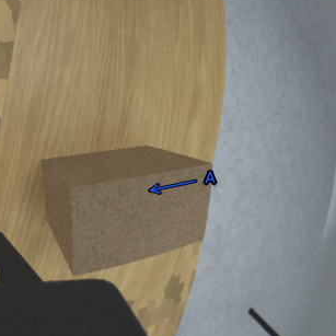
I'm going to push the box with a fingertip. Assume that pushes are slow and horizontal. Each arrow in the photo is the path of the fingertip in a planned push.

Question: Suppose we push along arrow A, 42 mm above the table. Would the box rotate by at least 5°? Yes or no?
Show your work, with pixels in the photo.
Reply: The push goes from [195, 180] to [150, 190].
In the photo, it goes mostly left.
The center of mass is at [121, 197].
The push's line passes through the center of mass.
Pushing left, through the center of mass, slides it with almost no turn.
Answer: No
